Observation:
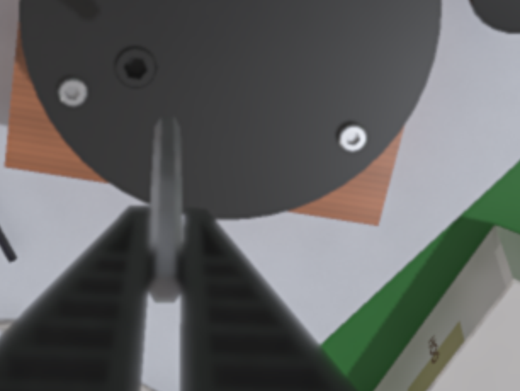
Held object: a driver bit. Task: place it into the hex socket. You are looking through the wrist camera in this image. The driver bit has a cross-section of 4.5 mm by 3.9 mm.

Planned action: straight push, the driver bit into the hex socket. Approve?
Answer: Not yet. Roll the driver bit 7° clockwise, as seen from its tail end. Shift the driver bit 7 mm to the left and 2 mm toward the top of the picture. Then guide it straight in.
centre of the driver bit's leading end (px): (167, 127)
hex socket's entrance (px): (135, 68)
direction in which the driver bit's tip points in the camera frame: [-0.02, -0.42, 0.91]
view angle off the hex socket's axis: 14°
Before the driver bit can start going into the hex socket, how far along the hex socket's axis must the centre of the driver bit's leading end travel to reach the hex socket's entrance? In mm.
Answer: Can't tell exactly from nearly end-on: roughly 18 to 40 mm. A look from the side would settle it.
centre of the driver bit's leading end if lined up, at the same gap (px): (124, 117)
